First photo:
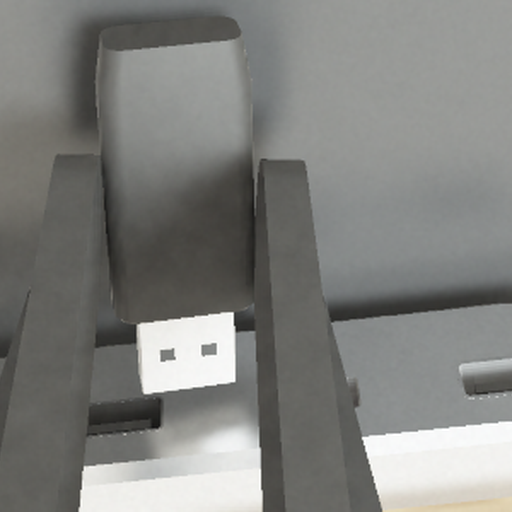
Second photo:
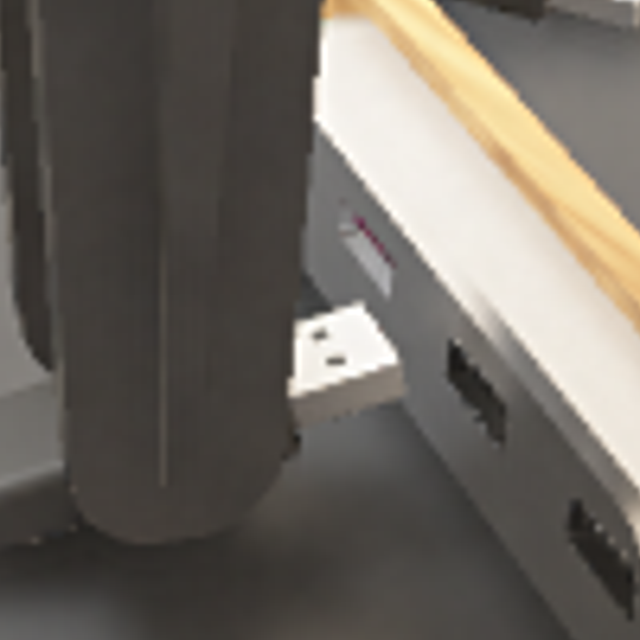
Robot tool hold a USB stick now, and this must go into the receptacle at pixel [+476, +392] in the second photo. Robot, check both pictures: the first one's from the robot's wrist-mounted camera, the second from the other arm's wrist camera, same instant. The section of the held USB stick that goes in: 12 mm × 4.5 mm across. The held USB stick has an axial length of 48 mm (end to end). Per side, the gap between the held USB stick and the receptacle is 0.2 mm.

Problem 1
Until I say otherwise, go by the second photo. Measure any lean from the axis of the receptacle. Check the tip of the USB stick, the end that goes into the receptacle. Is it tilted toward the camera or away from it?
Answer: Toward the camera
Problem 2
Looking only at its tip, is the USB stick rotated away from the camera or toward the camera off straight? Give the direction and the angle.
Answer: Toward the camera, 12°
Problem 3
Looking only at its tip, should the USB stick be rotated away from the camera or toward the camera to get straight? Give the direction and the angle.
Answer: Away from the camera, 12°
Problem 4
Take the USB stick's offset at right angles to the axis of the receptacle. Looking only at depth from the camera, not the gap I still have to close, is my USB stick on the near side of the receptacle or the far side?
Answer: It's on the far side.
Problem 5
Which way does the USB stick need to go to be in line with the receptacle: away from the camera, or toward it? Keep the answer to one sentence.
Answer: It needs to go toward the camera.
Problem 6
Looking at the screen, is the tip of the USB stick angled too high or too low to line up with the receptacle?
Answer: Too high
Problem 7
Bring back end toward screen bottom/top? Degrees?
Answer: Toward screen top, 6°
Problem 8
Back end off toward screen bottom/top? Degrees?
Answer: Toward screen bottom, 6°
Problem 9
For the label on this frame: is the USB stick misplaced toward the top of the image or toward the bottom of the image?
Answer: Top
